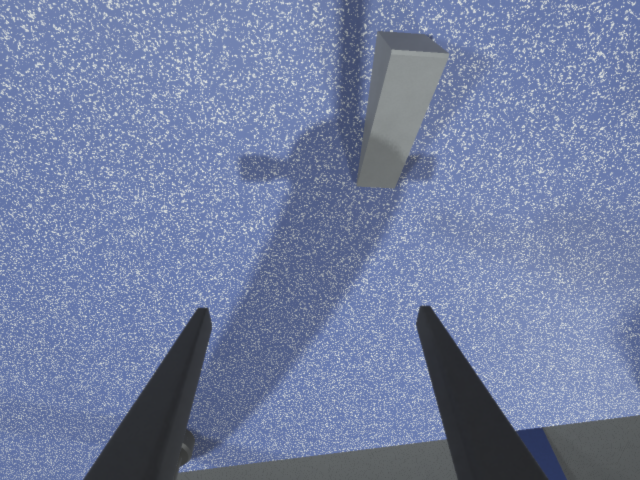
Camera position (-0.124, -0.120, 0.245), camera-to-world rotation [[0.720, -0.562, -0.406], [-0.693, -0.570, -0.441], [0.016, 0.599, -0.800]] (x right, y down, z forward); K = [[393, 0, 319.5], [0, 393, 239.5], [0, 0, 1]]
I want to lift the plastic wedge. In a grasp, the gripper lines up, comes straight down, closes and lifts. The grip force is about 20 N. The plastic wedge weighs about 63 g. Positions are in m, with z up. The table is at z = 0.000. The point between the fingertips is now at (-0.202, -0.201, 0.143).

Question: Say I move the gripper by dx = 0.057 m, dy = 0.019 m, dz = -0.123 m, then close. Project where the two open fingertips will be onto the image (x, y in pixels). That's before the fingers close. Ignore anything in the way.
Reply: (291, 79) and (434, 79)

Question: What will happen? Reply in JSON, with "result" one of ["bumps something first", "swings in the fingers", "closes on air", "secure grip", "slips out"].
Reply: {"result": "secure grip"}

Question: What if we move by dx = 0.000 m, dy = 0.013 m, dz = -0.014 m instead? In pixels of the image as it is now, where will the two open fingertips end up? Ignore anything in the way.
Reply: (191, 275) and (391, 273)

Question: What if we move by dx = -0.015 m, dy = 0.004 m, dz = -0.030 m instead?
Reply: (197, 276) and (371, 275)
